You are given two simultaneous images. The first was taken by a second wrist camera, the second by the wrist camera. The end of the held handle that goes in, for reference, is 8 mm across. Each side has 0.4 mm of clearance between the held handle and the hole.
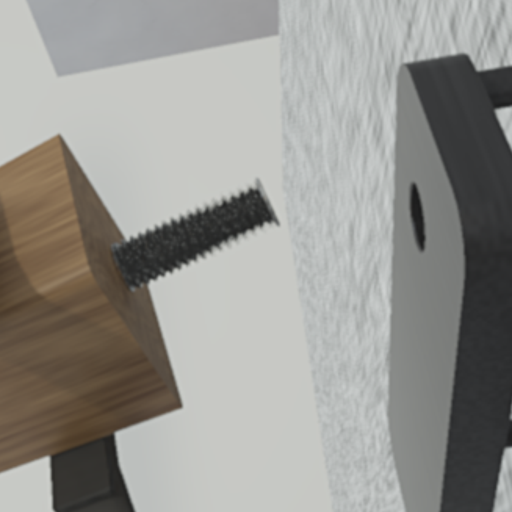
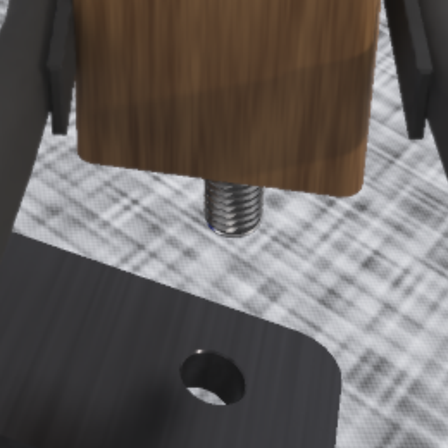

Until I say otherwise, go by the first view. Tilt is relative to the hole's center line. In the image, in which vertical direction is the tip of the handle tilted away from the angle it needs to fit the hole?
Up
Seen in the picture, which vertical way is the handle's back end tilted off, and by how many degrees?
Down, 16.8°
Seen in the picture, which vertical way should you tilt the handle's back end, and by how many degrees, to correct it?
Up, 16.8°
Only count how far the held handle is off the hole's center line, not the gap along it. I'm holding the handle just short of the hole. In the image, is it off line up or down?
up
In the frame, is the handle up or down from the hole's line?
It's up from the line in the frame.
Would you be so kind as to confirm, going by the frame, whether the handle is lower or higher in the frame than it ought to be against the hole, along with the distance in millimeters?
Higher, 4.9 mm
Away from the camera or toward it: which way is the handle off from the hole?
away
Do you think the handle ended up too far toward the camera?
No
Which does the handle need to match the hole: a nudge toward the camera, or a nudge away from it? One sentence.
It needs a nudge toward the camera.
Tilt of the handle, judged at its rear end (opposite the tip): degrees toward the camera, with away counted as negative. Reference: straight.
-2.0°
